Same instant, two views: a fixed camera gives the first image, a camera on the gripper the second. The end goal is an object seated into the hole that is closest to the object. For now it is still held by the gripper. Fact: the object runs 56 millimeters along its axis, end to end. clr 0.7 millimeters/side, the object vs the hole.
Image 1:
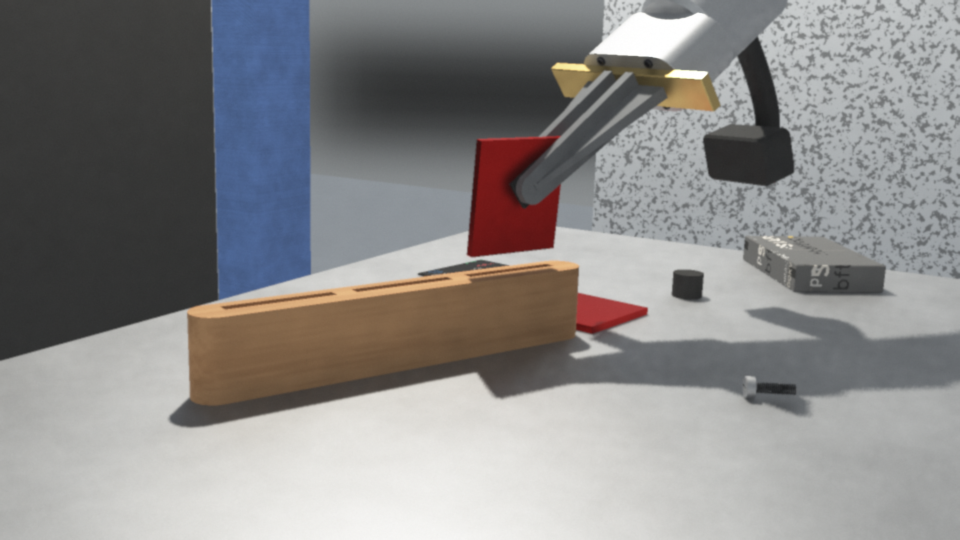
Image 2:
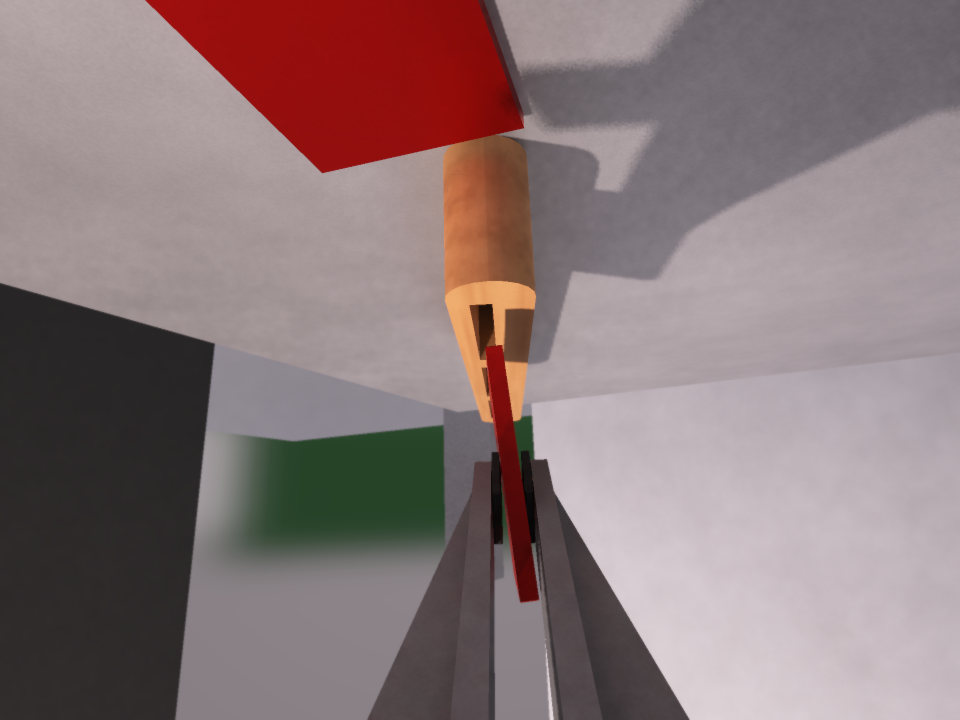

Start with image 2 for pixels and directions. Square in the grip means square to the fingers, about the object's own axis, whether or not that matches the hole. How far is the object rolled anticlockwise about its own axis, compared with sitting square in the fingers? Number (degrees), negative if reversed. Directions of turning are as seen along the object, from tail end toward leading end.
-1

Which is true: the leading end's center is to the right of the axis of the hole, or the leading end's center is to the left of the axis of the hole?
Right

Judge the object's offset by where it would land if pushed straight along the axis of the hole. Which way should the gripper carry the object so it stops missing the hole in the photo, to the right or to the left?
It should carry it to the left.

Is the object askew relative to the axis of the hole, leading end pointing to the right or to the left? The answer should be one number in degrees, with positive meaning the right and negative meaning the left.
-6

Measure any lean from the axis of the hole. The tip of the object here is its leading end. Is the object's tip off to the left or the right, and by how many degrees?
The left, 6°
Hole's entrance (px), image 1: [509, 270]
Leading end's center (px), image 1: [511, 251]
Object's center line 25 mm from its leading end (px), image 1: [516, 202]
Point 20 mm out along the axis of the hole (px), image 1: [511, 230]
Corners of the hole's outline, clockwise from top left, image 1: [463, 274], [546, 263], [553, 265], [470, 276]
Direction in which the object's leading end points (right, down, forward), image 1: [-0.09, 0.95, 0.30]
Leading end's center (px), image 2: [494, 370]
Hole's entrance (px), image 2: [485, 336]
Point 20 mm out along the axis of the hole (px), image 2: [487, 406]
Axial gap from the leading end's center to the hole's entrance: 9.7 mm
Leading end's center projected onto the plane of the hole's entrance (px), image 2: [493, 337]
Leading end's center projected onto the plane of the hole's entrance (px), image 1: [510, 271]

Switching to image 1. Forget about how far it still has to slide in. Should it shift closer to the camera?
No

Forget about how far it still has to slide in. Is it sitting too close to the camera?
Yes
